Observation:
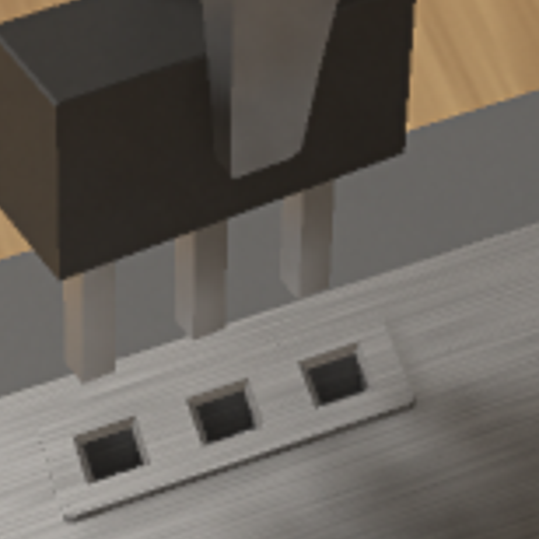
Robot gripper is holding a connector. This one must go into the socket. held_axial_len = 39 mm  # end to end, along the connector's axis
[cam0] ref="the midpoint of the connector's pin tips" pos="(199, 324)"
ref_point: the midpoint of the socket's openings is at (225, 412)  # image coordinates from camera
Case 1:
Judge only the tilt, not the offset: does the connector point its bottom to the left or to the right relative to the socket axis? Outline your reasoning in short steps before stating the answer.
Bottom at (199, 324)
30 mm back along its center line: (204, 84)
If it were straight, that would be at (144, 115)
The difference has a component of 66.1 px to the right
At about 11.02 px/mm, that's 66.1 / 11.02 = 6.0 mm
Its tail end leans asin(6.0 / 30) = 12° that way, so its bottom points to the left
So: left
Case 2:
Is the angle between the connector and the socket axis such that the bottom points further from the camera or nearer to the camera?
nearer
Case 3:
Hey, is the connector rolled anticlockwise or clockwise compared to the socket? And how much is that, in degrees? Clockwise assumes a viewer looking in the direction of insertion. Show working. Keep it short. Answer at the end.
Across its bottom, its midline runs from (73, 373) to (319, 277)
Matched to the socket, that would run from (60, 348) to (334, 300)
So it's rolled about 16° anticlockwise
So: 16° anticlockwise
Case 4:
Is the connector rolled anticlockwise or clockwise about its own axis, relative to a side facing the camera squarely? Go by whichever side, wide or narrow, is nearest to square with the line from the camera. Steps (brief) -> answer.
Across its bottom, its midline runs from (73, 373) to (319, 277)
Square to the camera, that would run from (57, 322) to (340, 325)
So it's rolled about 31° anticlockwise
So: anticlockwise
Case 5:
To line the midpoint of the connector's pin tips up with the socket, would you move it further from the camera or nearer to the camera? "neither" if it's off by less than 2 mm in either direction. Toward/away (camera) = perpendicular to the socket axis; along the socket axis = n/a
neither
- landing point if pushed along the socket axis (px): (224, 417)
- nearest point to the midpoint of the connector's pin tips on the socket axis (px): (200, 318)
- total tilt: 13°
